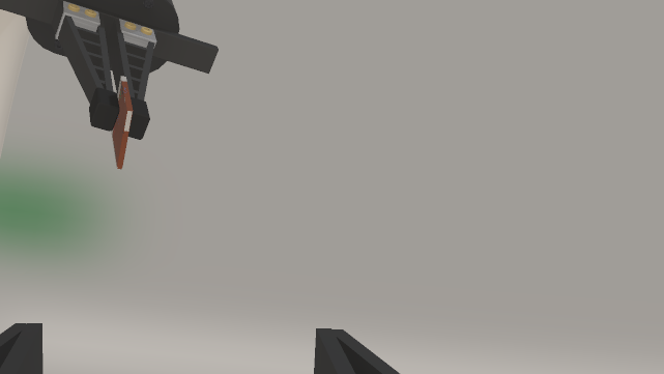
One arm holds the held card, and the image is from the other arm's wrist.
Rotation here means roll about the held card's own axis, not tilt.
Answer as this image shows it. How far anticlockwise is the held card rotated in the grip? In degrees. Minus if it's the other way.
10
